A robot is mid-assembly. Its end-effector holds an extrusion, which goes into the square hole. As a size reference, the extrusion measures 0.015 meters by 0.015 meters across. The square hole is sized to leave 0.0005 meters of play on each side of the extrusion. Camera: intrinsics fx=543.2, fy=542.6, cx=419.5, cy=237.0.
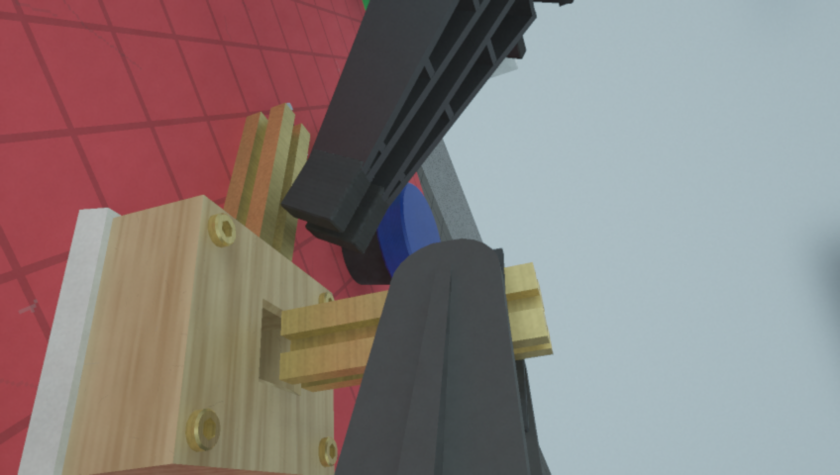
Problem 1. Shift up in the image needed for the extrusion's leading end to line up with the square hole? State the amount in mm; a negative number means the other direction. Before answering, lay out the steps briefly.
Tip at [297, 352], square hole at [282, 348]
Gap along the axis ≈ 4.2 mm
Pushed straight in, it lands at [280, 355]
Its miss has a component of 6.4 px down in the image
Scale that way ≈ 4.45 px/mm
Offset = 6.4 / 4.45 = 1.4 mm
=> 1.4

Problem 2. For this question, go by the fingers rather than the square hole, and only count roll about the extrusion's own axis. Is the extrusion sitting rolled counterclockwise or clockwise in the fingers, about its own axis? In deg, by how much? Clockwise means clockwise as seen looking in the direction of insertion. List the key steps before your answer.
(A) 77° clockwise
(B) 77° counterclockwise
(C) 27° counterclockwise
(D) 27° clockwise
Across its tip, its midline runs from [297, 386] to [298, 320]
Square in the fingers, that would run from [289, 379] to [305, 328]
So it's rolled about 27° counterclockwise
=> C

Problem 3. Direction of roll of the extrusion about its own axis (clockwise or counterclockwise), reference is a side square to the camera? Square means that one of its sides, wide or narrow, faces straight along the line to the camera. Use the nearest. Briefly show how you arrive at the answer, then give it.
Across its tip, its midline runs from [297, 386] to [298, 320]
Square to the camera, that would run from [302, 386] to [293, 319]
So it's rolled about 18° clockwise
=> clockwise

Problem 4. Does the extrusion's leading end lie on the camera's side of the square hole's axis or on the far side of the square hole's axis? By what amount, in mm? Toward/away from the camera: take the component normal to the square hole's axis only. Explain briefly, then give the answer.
Tip at [297, 352], square hole at [282, 348]
Gap along the axis ≈ 4.2 mm
Pushed straight in, it lands at [280, 355]
Its miss has a component of 2.6 px towards the camera
Scale that way ≈ 2.2 px/mm
Offset = 2.6 / 2.2 = 1.2 mm
=> 1.2 mm to the camera's side

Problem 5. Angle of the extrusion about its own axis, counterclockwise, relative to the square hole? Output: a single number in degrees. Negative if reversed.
0

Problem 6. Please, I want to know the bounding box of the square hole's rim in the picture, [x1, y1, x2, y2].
[262, 305, 299, 390]

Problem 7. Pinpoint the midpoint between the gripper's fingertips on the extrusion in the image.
[464, 293]

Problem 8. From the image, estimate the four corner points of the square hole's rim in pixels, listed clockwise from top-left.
[265, 305], [299, 325], [298, 390], [262, 376]

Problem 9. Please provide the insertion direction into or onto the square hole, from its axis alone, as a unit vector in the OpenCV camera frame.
[-0.95, 0.21, 0.22]

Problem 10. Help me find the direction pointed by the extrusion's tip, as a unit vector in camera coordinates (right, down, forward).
[-0.95, 0.21, 0.22]

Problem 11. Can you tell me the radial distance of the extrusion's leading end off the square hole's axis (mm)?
1.9
